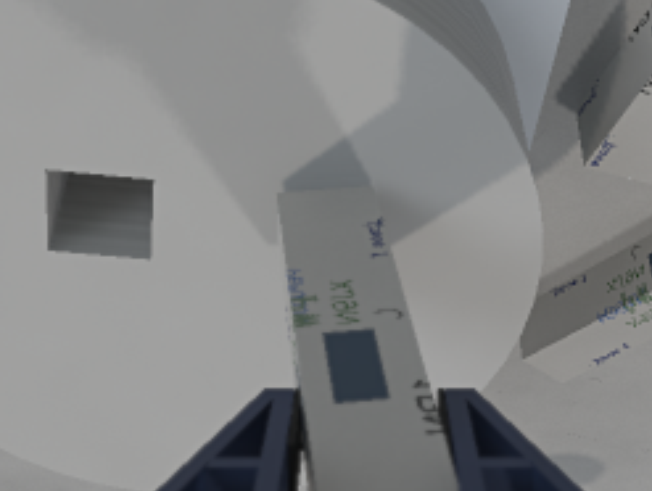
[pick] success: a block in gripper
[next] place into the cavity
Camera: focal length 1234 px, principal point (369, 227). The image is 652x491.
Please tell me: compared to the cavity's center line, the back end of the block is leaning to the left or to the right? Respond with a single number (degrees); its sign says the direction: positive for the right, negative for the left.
4.2
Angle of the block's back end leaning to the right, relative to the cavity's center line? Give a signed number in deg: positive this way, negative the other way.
4.2
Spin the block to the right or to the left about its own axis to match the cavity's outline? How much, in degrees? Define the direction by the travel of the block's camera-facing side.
7.9 degrees right
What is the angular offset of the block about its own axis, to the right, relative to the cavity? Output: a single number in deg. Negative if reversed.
-7.9
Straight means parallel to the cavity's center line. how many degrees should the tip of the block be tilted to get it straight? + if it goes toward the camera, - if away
+10.4°
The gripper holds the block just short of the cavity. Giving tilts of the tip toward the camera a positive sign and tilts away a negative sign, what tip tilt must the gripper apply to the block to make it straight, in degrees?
+10.4°
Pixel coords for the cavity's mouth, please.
(99, 215)
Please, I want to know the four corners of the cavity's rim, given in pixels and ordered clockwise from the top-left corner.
(45, 169), (153, 179), (151, 259), (48, 250)
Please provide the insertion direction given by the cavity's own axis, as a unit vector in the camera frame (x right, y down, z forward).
[-0.03, -0.63, 0.77]
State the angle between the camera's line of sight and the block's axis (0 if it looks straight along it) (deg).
30.1
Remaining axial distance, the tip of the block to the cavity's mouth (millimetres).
1.9 mm
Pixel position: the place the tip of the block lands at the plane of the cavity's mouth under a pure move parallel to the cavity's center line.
(326, 221)
